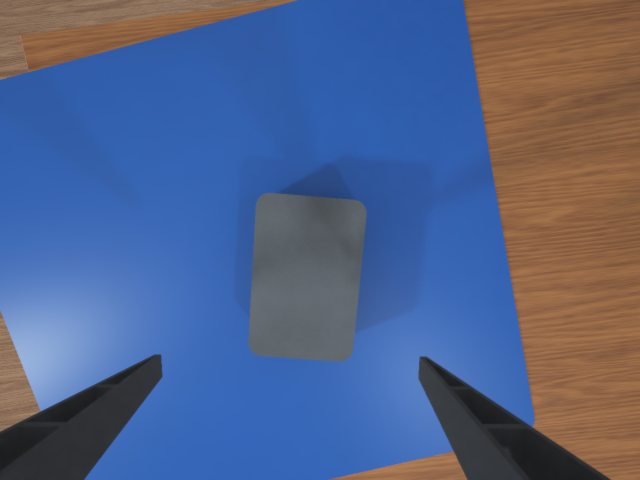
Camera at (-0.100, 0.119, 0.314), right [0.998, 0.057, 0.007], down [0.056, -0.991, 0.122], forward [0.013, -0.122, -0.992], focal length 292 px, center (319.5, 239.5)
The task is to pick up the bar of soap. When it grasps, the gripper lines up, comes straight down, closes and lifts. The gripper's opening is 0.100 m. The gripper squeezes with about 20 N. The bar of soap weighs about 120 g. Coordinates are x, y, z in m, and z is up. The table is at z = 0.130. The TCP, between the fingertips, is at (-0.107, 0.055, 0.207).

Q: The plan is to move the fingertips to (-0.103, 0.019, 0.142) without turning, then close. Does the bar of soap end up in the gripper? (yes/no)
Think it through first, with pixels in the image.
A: Open fingertips: (223, 362) and (382, 363)
Their height above the table: 0.012 m
Way in: clear.
Between the pads: nothing. They close 0.005 m to the side of it.
Answer: no

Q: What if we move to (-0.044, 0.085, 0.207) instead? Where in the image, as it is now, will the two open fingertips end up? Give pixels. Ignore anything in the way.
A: (328, 300) and (590, 302)

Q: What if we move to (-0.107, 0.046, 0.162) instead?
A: (206, 335) and (388, 337)
